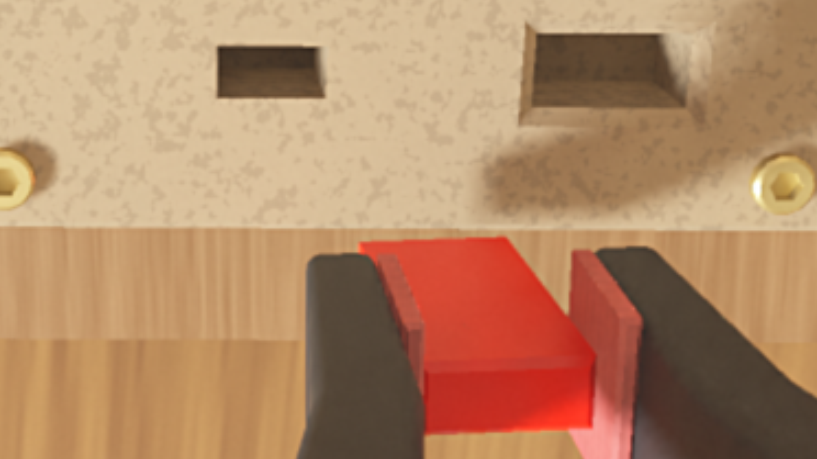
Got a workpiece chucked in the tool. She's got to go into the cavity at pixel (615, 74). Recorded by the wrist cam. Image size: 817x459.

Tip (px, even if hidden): (430, 267)
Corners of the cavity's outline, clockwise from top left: (540, 35), (698, 36), (690, 112), (534, 111)
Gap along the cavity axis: 8.6 mm
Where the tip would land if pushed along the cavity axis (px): (416, 238)

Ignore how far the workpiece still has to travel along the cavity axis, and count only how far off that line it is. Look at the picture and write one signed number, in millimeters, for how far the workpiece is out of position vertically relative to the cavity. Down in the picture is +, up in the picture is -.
+17.1 mm

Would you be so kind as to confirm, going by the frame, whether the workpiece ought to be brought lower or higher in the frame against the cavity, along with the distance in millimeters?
Higher, 17.1 mm

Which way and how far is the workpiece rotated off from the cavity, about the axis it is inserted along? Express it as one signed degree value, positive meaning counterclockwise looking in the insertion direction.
+1.7°

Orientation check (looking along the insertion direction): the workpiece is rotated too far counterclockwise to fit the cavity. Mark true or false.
True

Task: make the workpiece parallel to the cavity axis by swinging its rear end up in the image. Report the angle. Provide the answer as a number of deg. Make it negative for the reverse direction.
-1.1

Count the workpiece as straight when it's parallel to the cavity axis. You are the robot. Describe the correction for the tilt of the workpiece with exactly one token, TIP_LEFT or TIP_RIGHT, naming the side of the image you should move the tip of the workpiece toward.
TIP_RIGHT

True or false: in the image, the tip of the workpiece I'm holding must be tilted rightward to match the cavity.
True
